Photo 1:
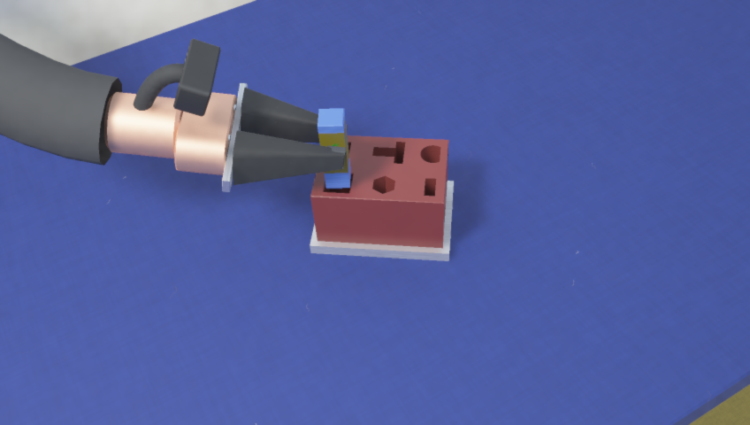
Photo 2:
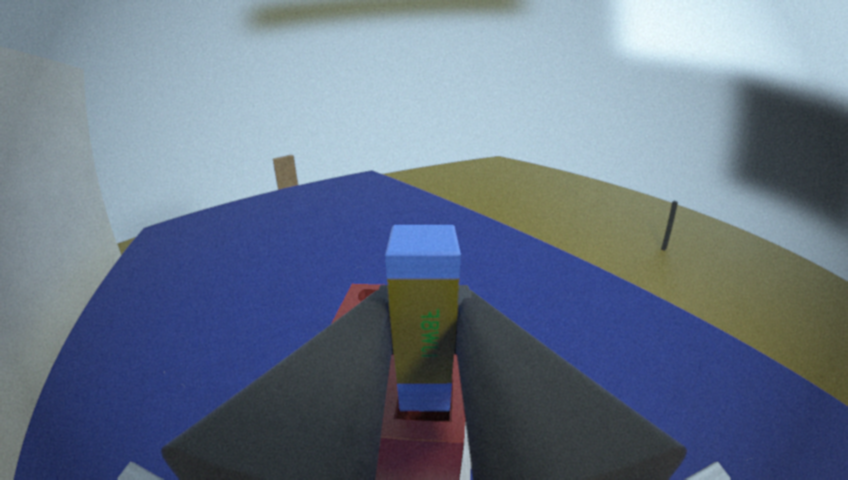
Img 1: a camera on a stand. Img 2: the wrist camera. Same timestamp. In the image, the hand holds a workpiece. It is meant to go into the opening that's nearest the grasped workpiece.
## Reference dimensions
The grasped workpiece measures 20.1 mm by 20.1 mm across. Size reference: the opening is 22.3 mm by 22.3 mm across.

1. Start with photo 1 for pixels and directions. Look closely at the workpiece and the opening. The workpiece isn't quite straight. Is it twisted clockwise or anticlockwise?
anticlockwise
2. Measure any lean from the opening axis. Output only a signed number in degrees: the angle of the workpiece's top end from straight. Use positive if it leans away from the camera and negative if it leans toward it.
-2.1
